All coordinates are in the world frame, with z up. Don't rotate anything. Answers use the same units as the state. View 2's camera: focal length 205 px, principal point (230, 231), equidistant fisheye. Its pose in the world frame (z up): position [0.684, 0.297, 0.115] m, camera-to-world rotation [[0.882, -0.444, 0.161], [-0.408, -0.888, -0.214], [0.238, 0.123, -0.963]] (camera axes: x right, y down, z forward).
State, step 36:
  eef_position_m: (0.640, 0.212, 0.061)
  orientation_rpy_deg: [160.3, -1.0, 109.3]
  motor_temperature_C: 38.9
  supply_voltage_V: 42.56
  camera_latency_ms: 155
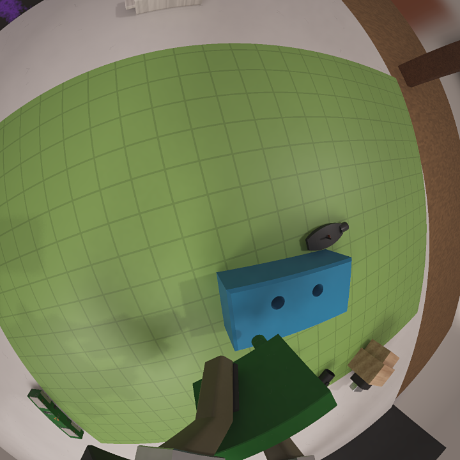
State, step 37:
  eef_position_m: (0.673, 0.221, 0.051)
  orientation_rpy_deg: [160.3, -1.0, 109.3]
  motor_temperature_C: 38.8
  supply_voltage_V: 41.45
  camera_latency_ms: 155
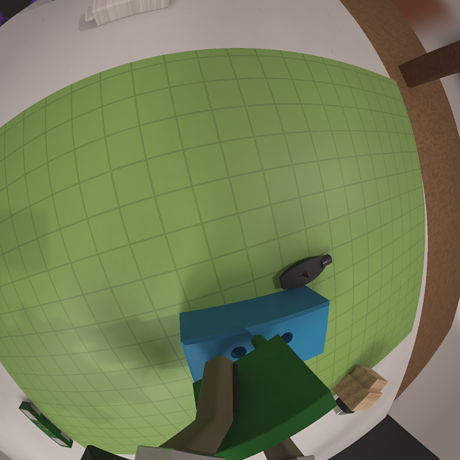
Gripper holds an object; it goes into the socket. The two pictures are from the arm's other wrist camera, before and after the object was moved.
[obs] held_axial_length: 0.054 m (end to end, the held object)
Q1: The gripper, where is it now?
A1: (0.673, 0.221, 0.051)

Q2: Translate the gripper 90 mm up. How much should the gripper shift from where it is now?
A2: (0.000, 0.000, 0.090)

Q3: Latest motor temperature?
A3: 38.8 C

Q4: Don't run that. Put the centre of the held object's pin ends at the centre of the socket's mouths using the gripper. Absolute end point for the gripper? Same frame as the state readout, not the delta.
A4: (0.688, 0.216, 0.050)
